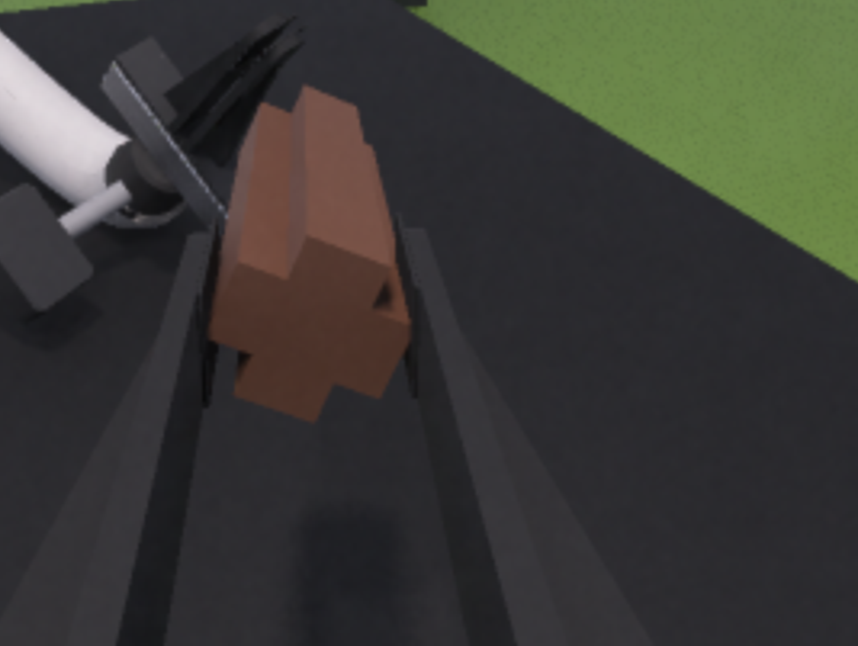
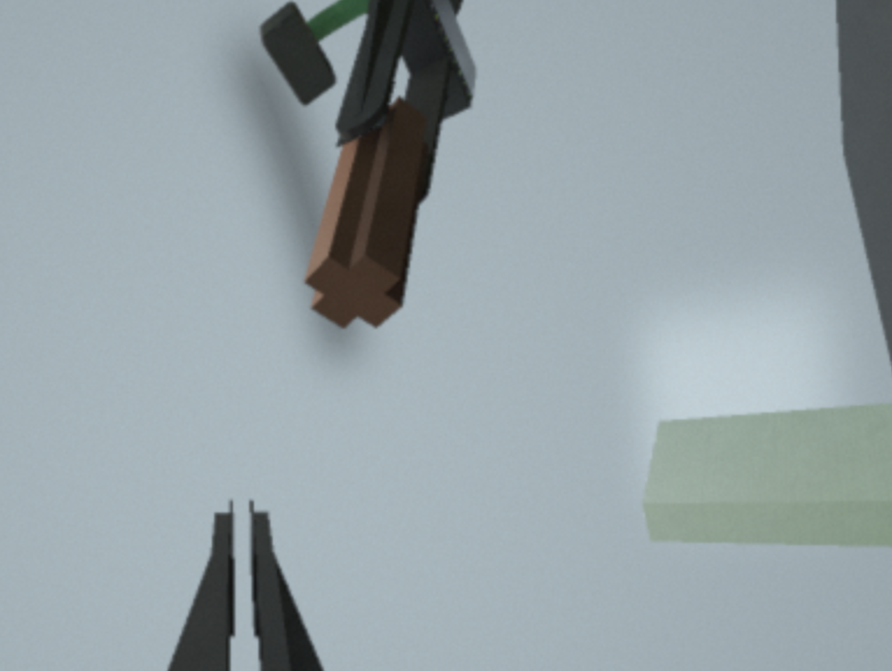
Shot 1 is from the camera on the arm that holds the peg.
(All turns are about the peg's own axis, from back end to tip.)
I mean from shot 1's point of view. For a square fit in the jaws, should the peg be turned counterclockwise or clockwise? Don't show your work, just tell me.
Counterclockwise
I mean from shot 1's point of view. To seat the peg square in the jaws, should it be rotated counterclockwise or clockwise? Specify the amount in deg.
24.2 deg counterclockwise
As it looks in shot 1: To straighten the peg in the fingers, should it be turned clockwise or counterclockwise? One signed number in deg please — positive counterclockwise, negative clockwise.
24.2
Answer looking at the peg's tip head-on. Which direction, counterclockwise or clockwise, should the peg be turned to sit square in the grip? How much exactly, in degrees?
24.2 deg clockwise
